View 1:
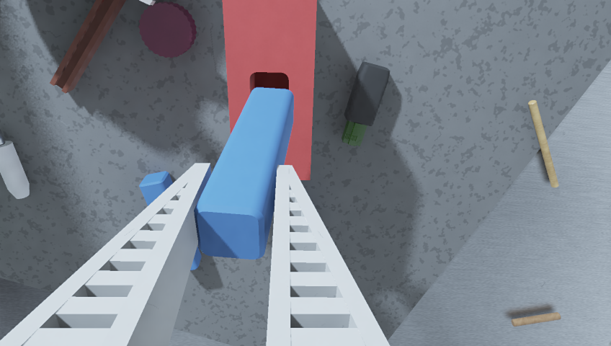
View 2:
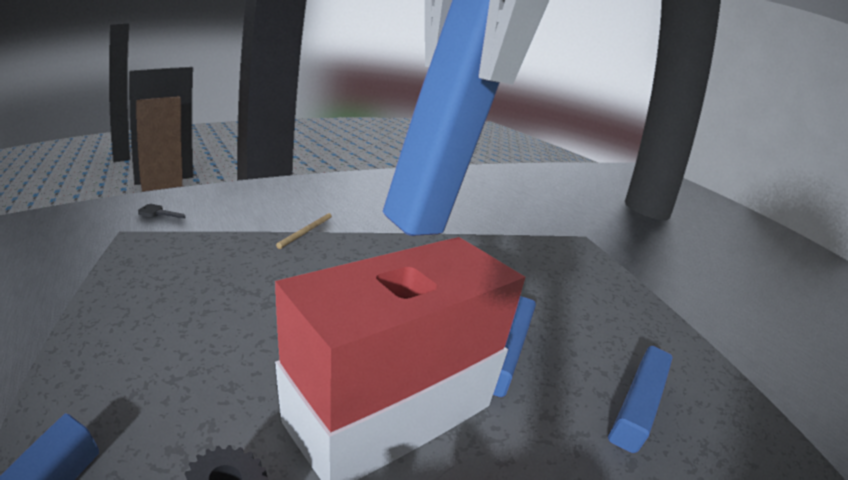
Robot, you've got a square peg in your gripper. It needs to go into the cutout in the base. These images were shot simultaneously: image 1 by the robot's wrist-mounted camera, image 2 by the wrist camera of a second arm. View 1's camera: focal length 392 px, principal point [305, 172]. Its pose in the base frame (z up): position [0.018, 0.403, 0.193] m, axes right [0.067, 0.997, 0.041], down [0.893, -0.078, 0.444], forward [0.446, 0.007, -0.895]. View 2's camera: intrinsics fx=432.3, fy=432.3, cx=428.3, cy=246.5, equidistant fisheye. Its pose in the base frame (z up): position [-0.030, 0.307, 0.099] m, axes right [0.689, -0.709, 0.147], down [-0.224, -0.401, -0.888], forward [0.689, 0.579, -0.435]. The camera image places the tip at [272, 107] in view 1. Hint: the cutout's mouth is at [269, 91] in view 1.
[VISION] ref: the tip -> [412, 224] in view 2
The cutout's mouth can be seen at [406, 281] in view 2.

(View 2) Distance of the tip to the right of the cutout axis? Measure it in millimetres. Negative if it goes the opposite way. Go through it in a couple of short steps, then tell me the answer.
Tip at [412, 224], cutout at [406, 281]
Gap along the axis ≈ 20.1 mm
Pushed straight in, it lands at [404, 278]
Its miss has a component of 2.7 px to the left
Scale that way ≈ 2.99 px/mm
Offset = 2.7 / 2.99 = 0.9 mm
Answer: -0.9

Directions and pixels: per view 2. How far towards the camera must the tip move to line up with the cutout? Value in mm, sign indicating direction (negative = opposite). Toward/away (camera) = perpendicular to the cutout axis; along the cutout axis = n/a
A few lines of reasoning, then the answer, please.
View 2: tip at [412, 224], cutout at [406, 281]
View 1: tip at [272, 107], cutout at [269, 91]
Let g be the gap along the axis, d the offset away from view 2's camera, and s the offset to the right in view 2
s ≈ -0.9 mm
In view 2 it looks 18.3 mm out along the axis: 0.86 g + 0.51 d = 18.3
In view 1 it looks 2.3 mm across the axis (right is positive): 0.85 d - 0.53 s = 2.3
Solving: g = 20.0 mm, d = 2.1 mm
Answer: +2.1

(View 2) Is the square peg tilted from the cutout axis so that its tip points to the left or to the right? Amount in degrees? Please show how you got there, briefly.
Tip at [412, 224]
50 mm back along its center line: [465, 71]
If it were straight, that would be at [436, 64]
The difference has a component of 30.2 px to the right
At about 3.53 px/mm, that's 30.2 / 3.53 = 8.6 mm
Its rear end leans asin(8.6 / 50) = 10° that way, so its tip points to the left
Answer: 10° left
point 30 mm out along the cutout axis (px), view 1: [265, 113]
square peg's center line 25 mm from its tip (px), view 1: [262, 138]
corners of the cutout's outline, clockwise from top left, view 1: [249, 71], [288, 72], [288, 110], [250, 110]
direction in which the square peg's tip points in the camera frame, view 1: [0.07, -0.55, 0.83]
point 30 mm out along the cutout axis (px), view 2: [419, 197]
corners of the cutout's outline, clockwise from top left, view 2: [372, 275], [410, 265], [441, 287], [402, 301]
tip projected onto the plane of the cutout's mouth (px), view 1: [274, 93]
